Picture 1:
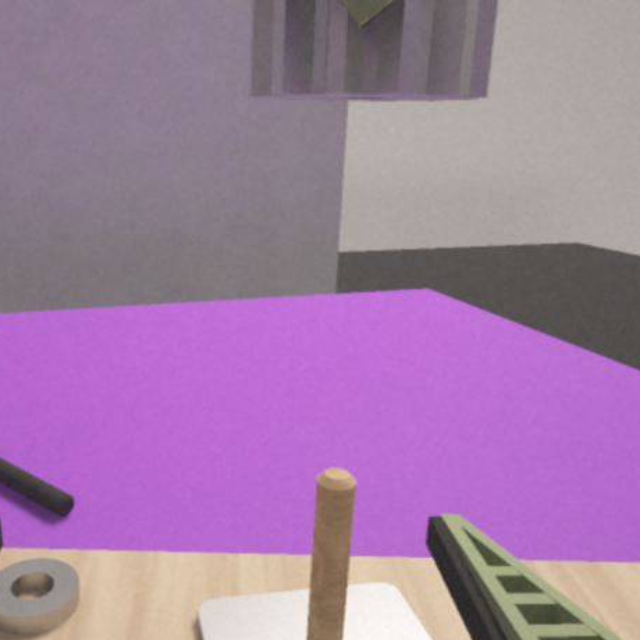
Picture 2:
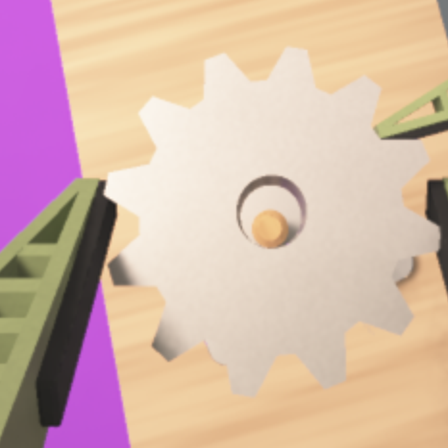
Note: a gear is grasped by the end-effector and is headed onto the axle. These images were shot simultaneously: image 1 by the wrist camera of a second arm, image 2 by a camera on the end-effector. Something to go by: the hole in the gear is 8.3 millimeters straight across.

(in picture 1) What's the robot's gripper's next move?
It's lined up and straight, so slide it straight on.
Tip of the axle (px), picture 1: (336, 473)
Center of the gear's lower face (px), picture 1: (364, 98)
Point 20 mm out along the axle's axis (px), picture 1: (343, 380)
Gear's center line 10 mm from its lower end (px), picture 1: (368, 34)
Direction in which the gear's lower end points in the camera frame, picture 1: [-0.01, 0.96, 0.29]
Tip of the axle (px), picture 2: (270, 228)
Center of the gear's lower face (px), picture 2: (270, 216)
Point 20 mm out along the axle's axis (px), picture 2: (270, 226)
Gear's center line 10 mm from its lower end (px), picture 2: (271, 213)
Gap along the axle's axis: 71.4 mm
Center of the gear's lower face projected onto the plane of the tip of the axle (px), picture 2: (270, 229)
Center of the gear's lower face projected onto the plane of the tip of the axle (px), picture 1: (336, 473)
